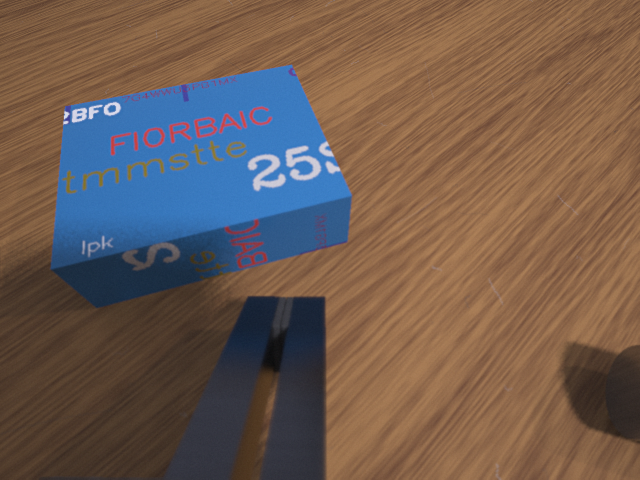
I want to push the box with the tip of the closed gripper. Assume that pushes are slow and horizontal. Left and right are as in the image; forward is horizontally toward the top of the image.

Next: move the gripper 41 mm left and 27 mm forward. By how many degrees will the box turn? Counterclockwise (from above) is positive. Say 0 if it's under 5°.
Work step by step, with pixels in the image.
The push goes from (287, 317) to (160, 234).
In the image, it goes mostly left.
The center of mass is at (204, 173).
The push's line passes below the center of mass.
Pushing left, below the center of mass, turns it clockwise.
Answer: -20

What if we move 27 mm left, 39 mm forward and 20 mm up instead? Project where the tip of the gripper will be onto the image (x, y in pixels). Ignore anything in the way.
(193, 160)

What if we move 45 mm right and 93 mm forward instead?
(410, 99)
